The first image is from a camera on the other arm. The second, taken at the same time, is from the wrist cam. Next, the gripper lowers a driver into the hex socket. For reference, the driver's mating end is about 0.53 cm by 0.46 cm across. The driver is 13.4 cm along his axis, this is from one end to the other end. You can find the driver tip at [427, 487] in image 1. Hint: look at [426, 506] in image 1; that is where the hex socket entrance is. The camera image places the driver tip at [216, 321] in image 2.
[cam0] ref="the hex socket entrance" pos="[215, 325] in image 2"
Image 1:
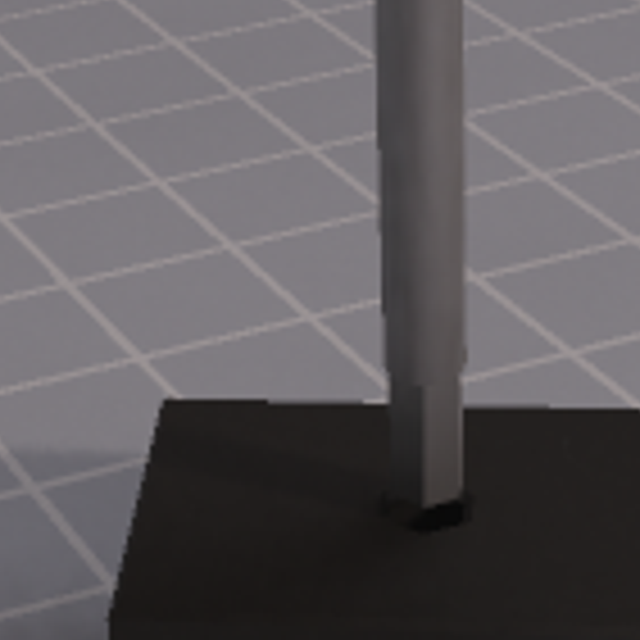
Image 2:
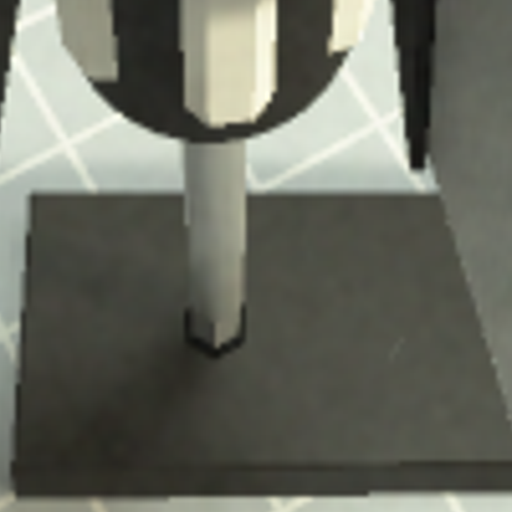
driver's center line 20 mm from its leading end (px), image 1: [422, 229]
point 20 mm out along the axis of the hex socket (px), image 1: [427, 235]
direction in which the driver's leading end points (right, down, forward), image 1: [0.10, 0.83, 0.56]
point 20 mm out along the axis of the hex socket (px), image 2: [218, 249]
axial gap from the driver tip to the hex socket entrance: 1.5 mm
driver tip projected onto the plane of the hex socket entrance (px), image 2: [216, 326]
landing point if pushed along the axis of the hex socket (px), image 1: [427, 507]

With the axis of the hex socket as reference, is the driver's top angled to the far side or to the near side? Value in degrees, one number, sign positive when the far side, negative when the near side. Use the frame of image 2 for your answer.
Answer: -6

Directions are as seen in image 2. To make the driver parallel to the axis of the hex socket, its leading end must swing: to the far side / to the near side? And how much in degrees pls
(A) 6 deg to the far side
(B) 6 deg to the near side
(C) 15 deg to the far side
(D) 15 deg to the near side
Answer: B

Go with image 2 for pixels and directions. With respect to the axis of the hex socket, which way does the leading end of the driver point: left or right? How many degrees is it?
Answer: 1 deg right

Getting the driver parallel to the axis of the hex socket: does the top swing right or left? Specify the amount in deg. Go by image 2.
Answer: 1 deg right

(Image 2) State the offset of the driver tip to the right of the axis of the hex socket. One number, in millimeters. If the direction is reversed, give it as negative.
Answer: +0.1

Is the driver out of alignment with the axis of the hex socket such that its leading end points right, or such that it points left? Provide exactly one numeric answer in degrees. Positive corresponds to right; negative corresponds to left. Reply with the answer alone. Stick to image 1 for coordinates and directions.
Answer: +1

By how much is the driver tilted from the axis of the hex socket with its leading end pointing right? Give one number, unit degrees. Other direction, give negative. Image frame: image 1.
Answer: +1
